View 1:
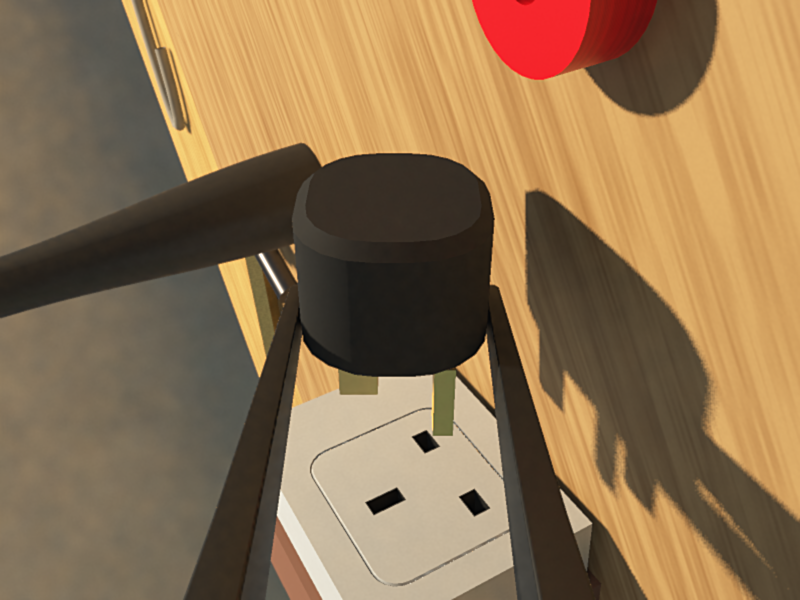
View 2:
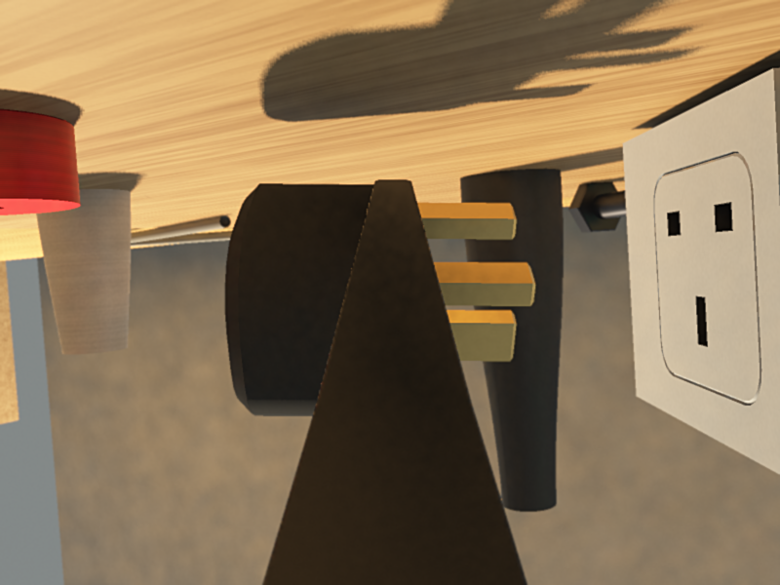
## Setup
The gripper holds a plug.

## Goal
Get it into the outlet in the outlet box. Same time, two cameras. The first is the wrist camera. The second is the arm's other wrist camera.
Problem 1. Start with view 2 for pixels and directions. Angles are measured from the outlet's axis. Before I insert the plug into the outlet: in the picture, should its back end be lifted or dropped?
Dropped
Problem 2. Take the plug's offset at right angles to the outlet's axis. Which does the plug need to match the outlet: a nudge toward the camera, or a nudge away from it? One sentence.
It needs a nudge toward the camera.
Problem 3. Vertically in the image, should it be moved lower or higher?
Higher
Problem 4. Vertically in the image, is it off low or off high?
Low
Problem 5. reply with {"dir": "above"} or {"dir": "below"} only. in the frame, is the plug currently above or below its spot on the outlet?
{"dir": "below"}
